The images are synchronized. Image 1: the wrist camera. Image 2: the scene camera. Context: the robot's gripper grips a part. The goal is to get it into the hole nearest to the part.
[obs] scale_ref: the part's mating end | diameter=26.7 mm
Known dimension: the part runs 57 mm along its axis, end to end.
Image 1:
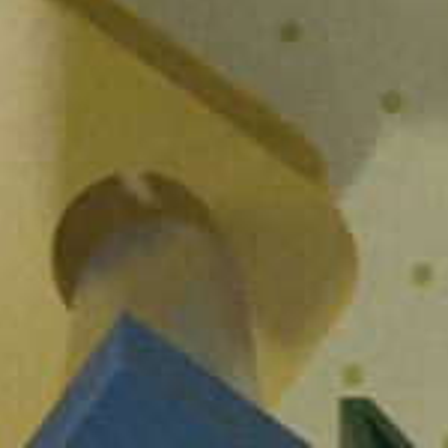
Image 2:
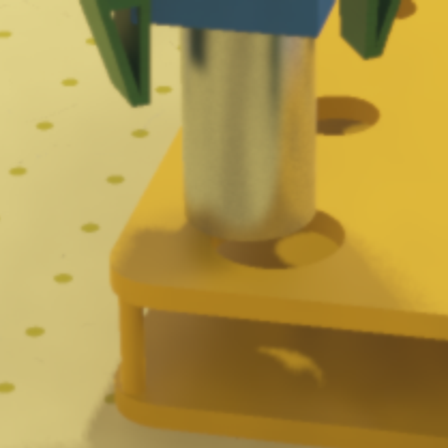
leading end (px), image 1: [160, 305]
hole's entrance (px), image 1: [136, 257]
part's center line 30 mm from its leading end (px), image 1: [161, 435]
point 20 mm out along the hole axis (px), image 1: [133, 329]
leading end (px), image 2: [249, 208]
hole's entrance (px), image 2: [277, 235]
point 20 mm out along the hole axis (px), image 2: [276, 146]
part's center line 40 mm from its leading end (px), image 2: [247, 26]
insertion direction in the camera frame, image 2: [0.05, 0.82, 0.57]
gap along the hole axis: 4 mm
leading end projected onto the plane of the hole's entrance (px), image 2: [250, 228]
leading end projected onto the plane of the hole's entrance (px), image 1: [160, 290]

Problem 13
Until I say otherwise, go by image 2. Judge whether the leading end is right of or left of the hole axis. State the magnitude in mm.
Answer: left, 5 mm

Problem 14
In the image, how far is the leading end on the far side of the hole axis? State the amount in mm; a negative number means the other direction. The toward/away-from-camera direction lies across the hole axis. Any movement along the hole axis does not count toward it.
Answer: 3

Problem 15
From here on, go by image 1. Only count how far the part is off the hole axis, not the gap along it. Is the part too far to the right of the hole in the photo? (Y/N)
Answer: Y

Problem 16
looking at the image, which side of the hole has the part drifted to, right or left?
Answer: right
